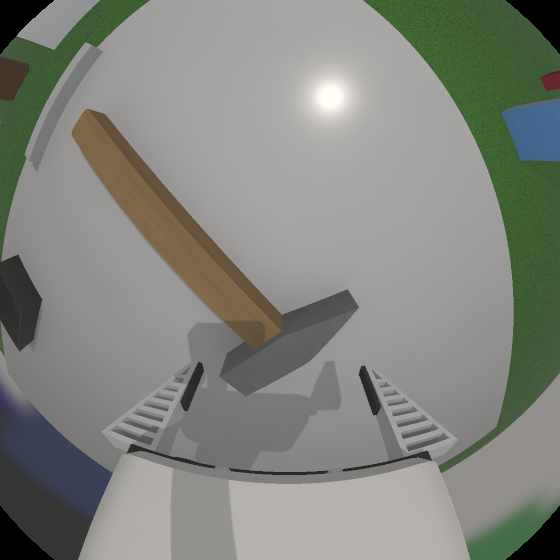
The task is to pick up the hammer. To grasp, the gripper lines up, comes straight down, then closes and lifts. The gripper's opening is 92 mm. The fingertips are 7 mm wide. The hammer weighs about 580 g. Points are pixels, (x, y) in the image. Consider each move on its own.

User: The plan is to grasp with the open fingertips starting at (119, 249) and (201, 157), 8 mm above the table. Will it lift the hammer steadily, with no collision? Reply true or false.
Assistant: false

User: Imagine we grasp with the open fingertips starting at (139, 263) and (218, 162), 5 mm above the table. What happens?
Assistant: It swings in the fingers, since they grip too far from its center of mass.

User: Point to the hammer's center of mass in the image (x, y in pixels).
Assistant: (263, 335)
